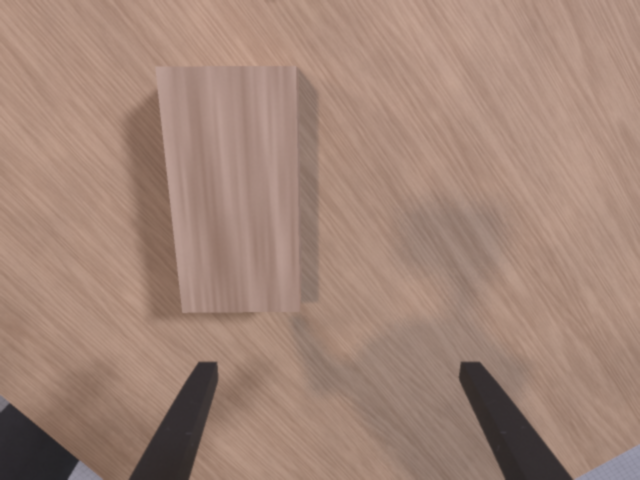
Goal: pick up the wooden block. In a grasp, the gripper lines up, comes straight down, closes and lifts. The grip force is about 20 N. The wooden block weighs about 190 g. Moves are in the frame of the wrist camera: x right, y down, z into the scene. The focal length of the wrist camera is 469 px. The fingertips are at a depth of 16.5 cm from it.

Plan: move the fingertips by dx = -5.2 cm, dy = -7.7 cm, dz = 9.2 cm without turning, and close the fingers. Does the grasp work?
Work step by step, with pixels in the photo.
Open fingertips: (158, 181) and (314, 182)
Their height above the table: 0.5 cm
Way in: clear.
The fingers overlap it by 3.9 cm from their tips.
Width at the pads: 5.9 cm
Once gripped, the pads press on it head-on.
Weight: about 190 g
Center of mass: (240, 189), 0.1 cm horizontally from the middle of where it's gripped
The pads can hold that.
Answer: Yes
